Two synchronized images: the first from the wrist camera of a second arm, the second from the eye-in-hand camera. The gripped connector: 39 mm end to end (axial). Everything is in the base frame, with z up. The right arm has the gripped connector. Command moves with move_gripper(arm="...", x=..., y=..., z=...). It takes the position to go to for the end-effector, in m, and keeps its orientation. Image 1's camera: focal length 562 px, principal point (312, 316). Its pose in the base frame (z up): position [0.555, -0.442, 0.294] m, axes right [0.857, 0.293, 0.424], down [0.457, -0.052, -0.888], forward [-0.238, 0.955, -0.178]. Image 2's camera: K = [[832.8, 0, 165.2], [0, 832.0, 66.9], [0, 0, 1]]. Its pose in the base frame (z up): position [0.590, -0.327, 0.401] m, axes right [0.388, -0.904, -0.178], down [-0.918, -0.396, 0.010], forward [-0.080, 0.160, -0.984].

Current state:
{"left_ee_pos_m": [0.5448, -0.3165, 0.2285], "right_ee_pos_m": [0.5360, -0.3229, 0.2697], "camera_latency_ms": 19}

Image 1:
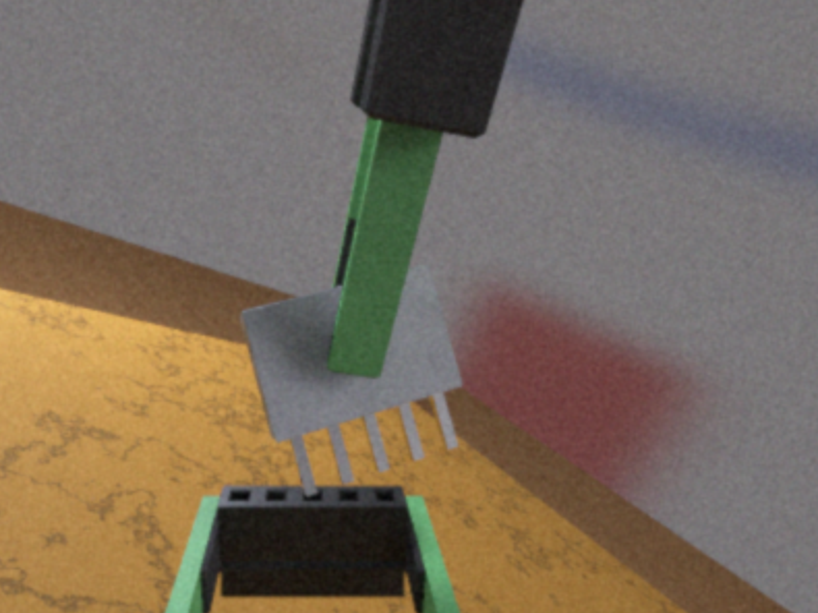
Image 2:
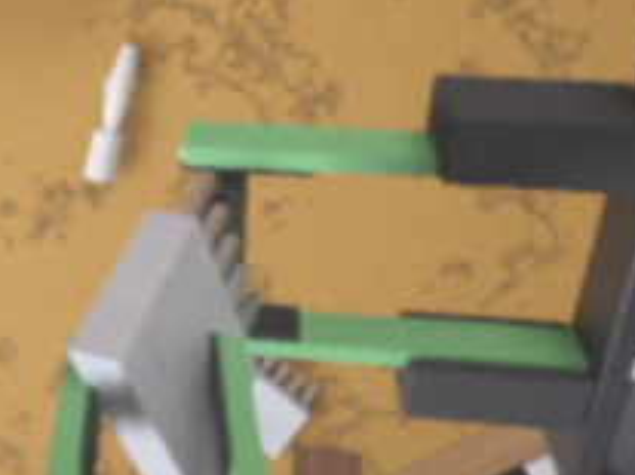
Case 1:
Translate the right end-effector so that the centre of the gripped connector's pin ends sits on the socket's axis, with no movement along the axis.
move_gripper(arm="right", x=0.5222, y=-0.3239, z=0.2635)
